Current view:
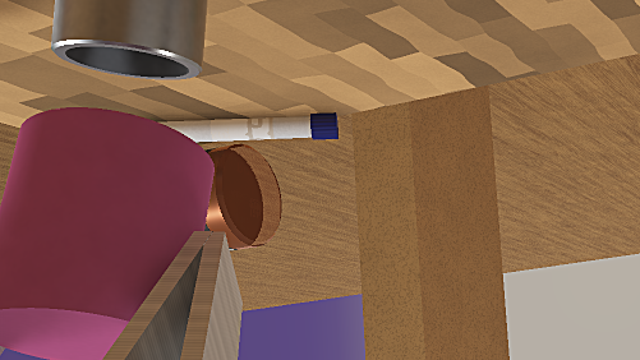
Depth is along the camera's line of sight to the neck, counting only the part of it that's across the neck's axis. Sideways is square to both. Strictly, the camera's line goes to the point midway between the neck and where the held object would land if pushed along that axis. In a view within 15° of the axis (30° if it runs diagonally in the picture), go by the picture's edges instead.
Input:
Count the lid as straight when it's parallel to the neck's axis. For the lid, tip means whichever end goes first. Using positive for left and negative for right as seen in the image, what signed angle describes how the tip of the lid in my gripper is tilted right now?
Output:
-6°

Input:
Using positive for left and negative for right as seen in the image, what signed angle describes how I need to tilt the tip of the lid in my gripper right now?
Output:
6°

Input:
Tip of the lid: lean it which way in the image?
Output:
Left

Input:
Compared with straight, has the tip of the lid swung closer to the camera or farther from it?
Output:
farther

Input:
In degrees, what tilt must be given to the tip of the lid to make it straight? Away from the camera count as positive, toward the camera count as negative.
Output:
-17°
